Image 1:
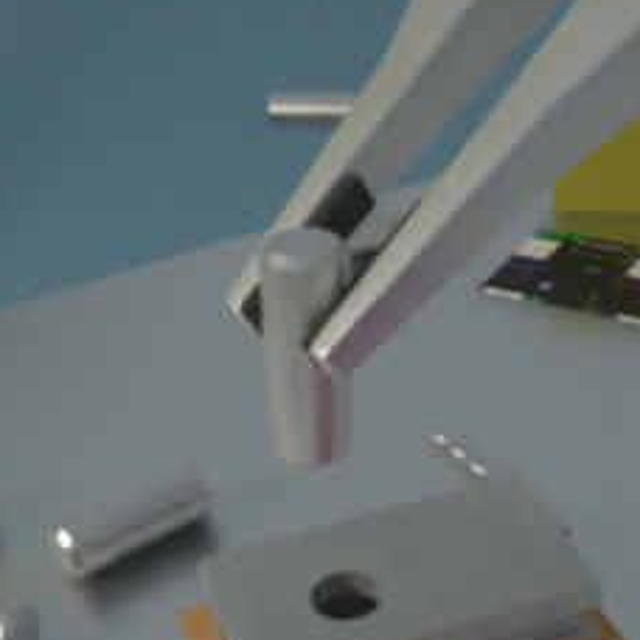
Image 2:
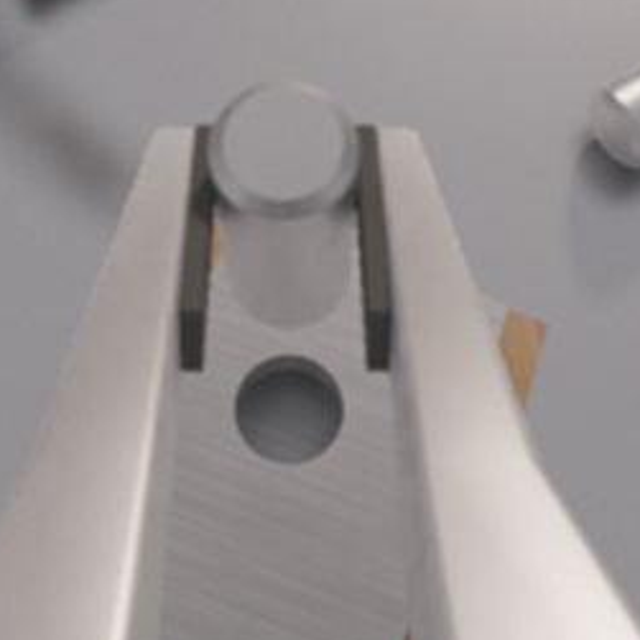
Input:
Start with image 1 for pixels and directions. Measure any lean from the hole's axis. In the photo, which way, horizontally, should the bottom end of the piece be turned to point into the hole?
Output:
Right
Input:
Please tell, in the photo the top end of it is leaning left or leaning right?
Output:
right
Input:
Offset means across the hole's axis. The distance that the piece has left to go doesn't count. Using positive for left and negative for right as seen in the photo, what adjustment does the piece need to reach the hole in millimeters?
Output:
-3.9 mm
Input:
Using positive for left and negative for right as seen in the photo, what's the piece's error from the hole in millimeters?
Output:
+3.9 mm
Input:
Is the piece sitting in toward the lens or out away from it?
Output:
in
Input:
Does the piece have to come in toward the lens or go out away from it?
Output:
out
